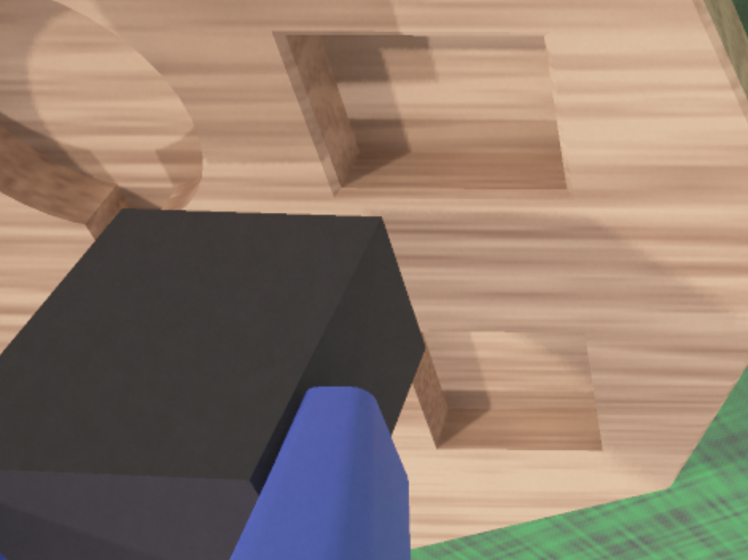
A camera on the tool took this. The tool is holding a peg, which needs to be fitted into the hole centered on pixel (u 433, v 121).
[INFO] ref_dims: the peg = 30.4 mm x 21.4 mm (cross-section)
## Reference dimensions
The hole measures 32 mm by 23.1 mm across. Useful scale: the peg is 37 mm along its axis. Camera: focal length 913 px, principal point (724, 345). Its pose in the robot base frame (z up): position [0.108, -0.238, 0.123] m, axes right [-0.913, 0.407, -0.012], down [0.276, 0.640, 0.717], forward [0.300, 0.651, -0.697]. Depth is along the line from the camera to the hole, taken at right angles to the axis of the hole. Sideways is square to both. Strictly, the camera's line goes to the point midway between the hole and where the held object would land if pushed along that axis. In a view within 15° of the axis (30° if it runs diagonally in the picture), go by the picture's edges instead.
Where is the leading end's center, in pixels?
(283, 282)

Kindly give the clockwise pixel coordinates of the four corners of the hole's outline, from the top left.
(282, 38), (542, 40), (566, 193), (339, 192)

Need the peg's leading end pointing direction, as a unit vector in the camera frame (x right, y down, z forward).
[0.05, -0.72, 0.70]

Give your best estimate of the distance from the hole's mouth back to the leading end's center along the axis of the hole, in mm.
21.2

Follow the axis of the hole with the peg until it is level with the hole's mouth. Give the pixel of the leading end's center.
(336, 180)

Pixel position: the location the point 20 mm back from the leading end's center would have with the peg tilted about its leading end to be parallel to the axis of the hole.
(218, 406)

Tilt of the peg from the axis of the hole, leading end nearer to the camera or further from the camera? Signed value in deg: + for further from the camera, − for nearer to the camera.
-1

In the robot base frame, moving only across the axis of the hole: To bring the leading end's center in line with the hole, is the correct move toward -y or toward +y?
-y

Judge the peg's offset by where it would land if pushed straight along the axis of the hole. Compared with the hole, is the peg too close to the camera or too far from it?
Too far

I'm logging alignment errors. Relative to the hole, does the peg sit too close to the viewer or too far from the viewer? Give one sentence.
It sits too far from the viewer.

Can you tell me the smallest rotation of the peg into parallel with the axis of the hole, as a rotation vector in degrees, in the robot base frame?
[-1, -2, 0]

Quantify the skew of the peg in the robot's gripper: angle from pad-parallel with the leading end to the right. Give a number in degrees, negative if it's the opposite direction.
3

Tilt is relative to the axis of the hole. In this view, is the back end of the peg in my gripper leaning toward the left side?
Yes

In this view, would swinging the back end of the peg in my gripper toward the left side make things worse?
Yes

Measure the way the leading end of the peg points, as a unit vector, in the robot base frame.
[-0.04, 0.02, -1.00]

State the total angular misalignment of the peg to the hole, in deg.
2
